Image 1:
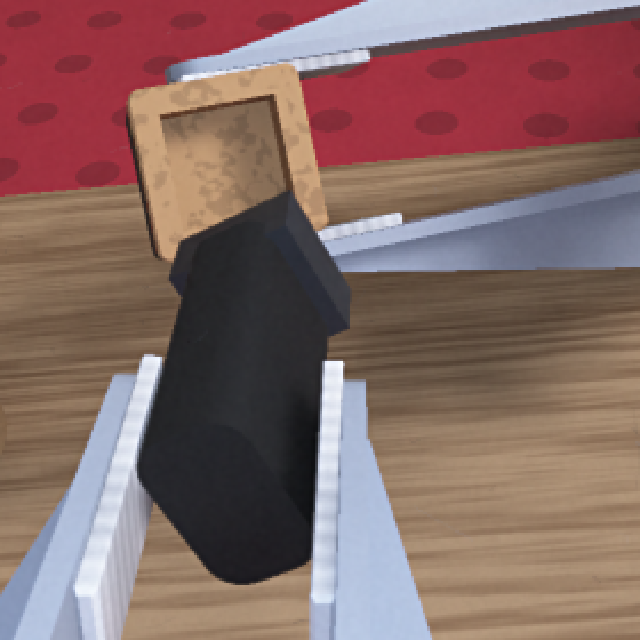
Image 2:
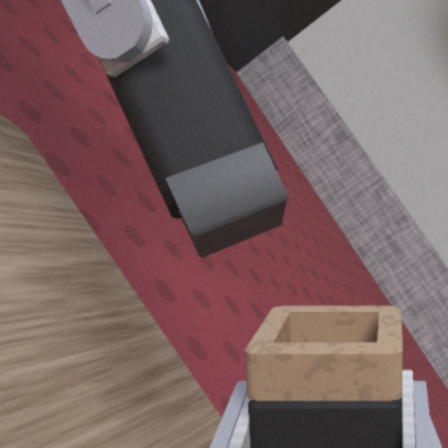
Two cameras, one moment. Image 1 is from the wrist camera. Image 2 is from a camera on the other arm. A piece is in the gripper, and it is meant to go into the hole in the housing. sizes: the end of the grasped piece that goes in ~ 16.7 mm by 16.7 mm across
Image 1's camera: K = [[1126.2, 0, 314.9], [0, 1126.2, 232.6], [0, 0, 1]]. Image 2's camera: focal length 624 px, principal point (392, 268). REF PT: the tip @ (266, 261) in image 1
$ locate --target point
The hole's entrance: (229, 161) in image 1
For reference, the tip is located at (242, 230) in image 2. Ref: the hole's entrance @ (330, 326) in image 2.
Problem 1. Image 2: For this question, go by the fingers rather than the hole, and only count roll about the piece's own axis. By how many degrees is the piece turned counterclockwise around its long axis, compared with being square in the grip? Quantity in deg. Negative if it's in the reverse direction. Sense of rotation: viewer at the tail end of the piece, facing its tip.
29
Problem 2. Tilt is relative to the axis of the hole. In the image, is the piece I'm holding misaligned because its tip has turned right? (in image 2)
Yes
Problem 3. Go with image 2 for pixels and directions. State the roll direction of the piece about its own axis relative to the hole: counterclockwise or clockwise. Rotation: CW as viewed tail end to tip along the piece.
counterclockwise
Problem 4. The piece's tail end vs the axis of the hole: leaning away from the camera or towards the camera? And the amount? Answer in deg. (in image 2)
away, 23°
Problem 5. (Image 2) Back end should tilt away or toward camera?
toward
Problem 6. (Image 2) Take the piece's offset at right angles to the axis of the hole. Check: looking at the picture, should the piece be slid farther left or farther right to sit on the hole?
Farther right
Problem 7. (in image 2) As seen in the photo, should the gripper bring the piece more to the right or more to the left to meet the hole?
It should bring it more to the right.
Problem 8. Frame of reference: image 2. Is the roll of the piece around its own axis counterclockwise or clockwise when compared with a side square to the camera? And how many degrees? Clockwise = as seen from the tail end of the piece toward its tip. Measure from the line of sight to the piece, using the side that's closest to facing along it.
counterclockwise, 6°
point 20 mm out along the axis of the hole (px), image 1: (244, 151)
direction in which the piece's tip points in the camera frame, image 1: [0.04, -0.48, 0.88]
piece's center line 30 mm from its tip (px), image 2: (172, 81)
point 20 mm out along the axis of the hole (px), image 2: (327, 217)
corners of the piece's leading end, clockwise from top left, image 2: (195, 236), (287, 199), (282, 225), (202, 258)
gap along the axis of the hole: 18 mm
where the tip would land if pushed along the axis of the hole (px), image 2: (247, 326)
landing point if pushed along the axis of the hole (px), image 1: (250, 259)
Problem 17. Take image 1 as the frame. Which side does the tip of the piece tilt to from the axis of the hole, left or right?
right
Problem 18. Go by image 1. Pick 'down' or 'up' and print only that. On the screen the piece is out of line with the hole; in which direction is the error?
down
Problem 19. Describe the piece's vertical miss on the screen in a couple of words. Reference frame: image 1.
Too far down
